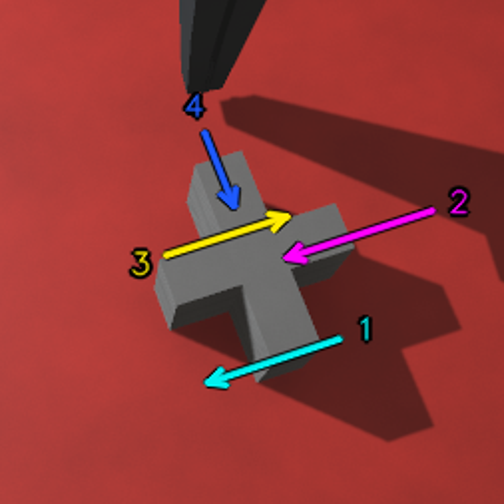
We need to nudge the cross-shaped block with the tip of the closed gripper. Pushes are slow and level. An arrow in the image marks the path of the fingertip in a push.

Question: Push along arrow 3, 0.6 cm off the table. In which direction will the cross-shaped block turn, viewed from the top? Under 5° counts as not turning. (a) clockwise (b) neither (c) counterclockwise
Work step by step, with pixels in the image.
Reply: The push goes from (166, 255) to (286, 216).
In the image, it goes mostly right.
The center of mass is at (249, 269). Projected to the push's height, it's at (244, 278).
The push's line passes above the center of mass.
Pushing right, above the center of mass, turns it clockwise.
Answer: a
